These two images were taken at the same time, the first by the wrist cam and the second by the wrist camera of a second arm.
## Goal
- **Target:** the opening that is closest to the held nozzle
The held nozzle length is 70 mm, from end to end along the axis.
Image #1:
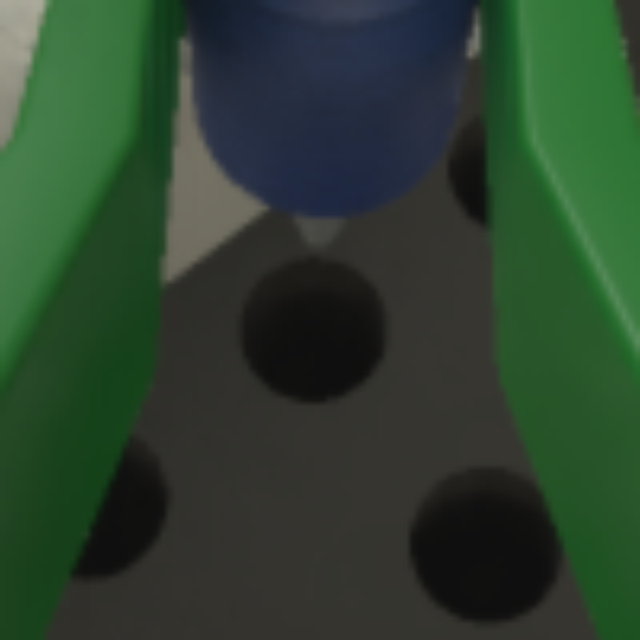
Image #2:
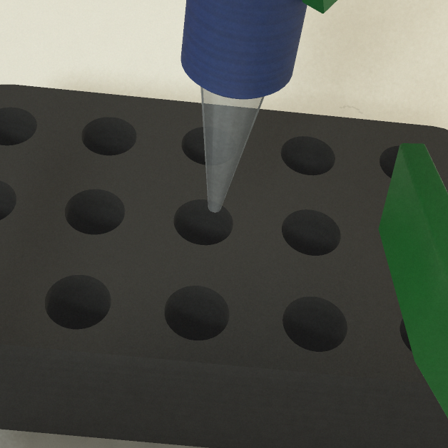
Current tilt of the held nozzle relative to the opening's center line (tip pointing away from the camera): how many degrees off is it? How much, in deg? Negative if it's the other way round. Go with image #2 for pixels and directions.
-2
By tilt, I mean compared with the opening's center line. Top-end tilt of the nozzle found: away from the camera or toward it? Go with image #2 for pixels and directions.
The top end is tilted 2° away from the camera.
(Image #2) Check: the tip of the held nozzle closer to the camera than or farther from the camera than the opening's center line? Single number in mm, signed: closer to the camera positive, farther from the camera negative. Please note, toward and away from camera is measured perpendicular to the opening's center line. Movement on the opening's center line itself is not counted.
-1
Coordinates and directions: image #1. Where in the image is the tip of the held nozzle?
(318, 233)
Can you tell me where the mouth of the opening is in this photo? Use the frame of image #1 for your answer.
(313, 328)
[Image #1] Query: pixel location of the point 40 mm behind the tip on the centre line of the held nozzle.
(327, 56)
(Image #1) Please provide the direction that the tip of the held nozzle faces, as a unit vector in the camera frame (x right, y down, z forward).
[-0.07, 0.42, 0.90]
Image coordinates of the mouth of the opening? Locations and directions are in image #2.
(196, 312)
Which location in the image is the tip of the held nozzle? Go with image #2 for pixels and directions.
(214, 207)
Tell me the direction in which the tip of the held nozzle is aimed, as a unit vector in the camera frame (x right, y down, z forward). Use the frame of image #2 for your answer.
[-0.10, 0.71, 0.70]
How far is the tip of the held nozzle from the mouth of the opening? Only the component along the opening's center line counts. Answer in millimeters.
32 mm
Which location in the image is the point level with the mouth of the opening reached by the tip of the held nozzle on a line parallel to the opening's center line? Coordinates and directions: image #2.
(200, 307)
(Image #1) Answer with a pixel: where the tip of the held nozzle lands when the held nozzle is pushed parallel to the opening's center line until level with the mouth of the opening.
(317, 345)
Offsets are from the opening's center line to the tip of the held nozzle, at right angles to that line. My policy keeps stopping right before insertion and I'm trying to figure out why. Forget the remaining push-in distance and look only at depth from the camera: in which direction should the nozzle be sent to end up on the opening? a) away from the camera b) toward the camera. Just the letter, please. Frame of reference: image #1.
a
